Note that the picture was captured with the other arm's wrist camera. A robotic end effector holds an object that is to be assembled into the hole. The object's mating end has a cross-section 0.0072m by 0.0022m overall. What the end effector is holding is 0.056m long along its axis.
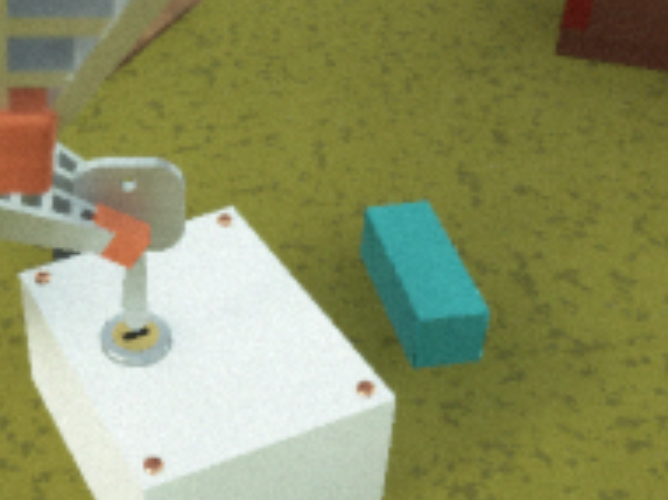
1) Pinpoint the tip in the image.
[135, 327]
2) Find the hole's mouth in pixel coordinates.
[135, 334]
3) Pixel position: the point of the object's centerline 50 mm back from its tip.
[128, 180]
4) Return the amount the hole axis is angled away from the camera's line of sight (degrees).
45°
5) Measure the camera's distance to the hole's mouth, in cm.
33.7 cm
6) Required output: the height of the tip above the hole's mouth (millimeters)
8.0 mm
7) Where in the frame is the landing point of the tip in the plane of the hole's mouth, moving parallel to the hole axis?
[136, 348]
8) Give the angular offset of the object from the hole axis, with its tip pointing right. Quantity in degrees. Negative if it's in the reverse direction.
0
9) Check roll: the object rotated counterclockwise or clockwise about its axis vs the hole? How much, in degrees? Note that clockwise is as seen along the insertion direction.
Unclear from this view: probably between 53° clockwise and 8° clockwise. A closer look or another angle would help.
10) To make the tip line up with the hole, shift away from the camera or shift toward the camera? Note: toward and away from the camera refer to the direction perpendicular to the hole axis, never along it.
away
